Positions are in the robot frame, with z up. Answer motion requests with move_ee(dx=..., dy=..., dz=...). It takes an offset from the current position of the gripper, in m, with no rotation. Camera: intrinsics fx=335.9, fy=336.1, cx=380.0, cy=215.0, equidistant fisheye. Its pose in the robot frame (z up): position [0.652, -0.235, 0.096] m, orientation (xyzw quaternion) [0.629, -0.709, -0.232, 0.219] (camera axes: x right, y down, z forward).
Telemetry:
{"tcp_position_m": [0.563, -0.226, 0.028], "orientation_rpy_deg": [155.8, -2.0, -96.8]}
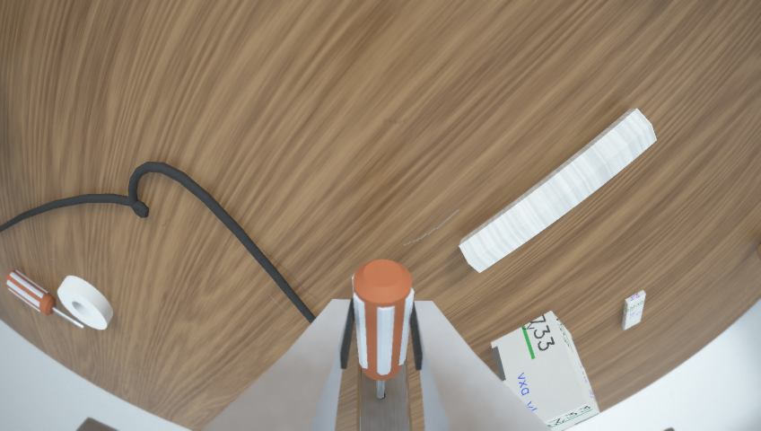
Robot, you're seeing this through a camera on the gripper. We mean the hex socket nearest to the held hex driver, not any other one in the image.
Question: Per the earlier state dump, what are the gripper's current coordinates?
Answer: [0.563, -0.226, 0.028]
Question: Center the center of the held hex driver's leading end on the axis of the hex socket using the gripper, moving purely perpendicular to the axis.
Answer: move_ee(dx=0.000, dy=-0.001, dz=-0.001)
